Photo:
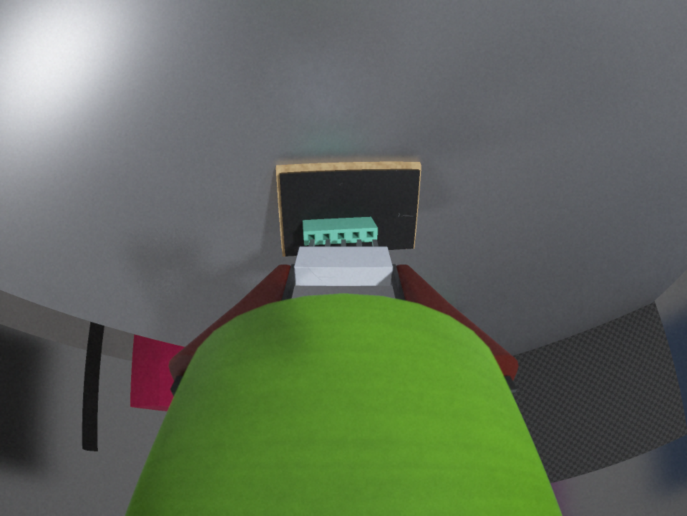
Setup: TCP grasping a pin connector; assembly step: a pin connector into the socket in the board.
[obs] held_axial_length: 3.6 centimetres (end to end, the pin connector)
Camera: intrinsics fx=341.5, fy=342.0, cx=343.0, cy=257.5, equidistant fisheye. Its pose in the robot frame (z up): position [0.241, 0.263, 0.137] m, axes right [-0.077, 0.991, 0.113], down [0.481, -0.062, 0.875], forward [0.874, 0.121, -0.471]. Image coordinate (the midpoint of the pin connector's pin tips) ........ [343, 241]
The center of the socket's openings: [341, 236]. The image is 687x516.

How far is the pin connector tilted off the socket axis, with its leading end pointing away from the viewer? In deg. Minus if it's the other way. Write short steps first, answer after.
If it were straight, the pin connector would be seen about 26° from end-on
It's seen about 24° from end-on
Its back end leans 26 - 24 = 2° toward the viewer, so its leading end points away from the viewer
=> 2

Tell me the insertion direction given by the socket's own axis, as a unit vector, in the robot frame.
[0.56, 0.00, -0.83]

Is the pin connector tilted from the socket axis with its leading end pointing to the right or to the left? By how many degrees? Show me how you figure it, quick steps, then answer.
Leading end at [343, 241]
30 mm back along its center line: [343, 269]
If it were straight, that would be at [352, 269]
The difference has a component of 8.8 px to the left
At about 2.29 px/mm, that's 8.8 / 2.29 = 3.8 mm
Its back end leans asin(3.8 / 30) = 7° that way, so its leading end points to the right
=> 7 degrees right

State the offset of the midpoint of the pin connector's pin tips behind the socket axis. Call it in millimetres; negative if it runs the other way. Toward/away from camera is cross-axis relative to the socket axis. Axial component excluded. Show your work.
Leading end at [343, 241], socket at [341, 236]
Gap along the axis ≈ 9.5 mm
Pushed straight in, it lands at [341, 234]
Its miss has a component of 2.0 px toward the viewer
Scale that way ≈ 1.69 px/mm
Offset = 2.0 / 1.69 = 1.2 mm
=> -1.2

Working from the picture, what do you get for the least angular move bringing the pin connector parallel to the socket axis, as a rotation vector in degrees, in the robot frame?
[-7, 1, -4]
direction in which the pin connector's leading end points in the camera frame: [0.00, -0.45, 0.89]
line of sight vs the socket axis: 25 degrees
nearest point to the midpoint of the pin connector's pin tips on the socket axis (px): [343, 243]
